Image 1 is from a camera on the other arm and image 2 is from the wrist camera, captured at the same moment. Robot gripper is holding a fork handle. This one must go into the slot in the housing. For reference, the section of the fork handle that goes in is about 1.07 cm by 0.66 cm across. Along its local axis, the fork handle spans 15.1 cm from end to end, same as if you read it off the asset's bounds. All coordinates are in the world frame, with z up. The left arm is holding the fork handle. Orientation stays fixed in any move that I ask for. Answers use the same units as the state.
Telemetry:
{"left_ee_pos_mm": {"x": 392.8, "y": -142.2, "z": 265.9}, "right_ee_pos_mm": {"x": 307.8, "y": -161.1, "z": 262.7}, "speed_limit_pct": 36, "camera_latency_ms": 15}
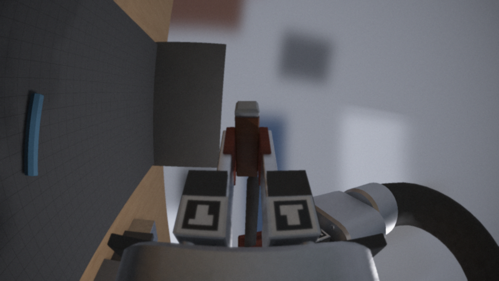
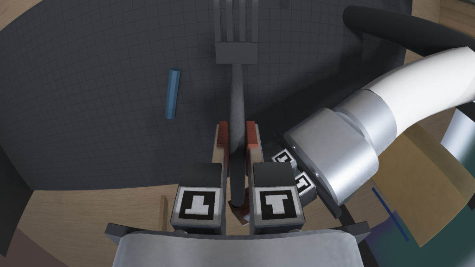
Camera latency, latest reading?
15 ms
